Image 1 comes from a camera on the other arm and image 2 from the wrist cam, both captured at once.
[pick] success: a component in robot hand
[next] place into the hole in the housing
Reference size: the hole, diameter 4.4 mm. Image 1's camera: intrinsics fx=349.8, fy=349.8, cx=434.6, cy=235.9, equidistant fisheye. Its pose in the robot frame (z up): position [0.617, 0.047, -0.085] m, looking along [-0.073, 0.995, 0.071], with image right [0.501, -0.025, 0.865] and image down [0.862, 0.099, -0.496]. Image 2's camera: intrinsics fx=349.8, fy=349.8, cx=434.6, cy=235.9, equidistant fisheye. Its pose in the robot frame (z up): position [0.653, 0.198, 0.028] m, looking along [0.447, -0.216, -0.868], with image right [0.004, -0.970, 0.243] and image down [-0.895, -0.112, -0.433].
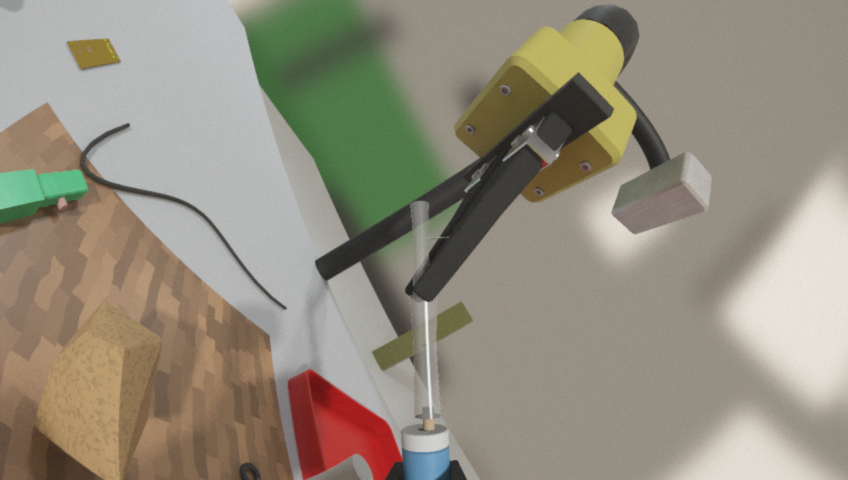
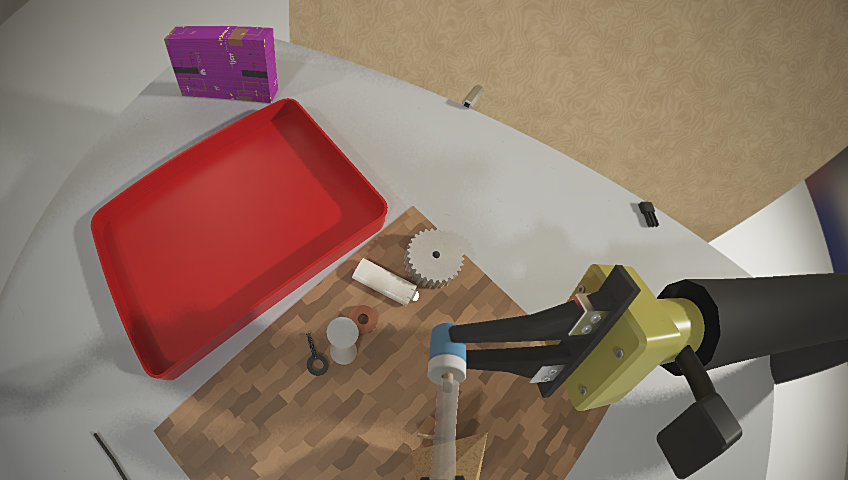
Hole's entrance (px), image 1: [424, 429]
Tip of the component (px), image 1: [428, 428]
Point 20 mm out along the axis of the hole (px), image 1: [421, 372]
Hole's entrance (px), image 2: [446, 376]
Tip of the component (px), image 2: [448, 375]
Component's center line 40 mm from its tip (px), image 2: [443, 467]
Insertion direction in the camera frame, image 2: [0.06, -0.56, 0.82]
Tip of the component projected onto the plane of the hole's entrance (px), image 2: [448, 374]
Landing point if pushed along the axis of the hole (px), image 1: [428, 429]

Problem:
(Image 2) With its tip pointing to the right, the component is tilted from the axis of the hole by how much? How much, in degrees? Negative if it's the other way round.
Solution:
0

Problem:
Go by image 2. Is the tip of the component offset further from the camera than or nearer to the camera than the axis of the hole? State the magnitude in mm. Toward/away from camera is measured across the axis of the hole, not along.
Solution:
Nearer, 1.4 mm

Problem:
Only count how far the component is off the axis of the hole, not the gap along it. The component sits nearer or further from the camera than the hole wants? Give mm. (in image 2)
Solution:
Nearer, 1.4 mm.

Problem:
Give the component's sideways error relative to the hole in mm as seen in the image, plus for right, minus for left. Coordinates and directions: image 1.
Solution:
+1.5 mm
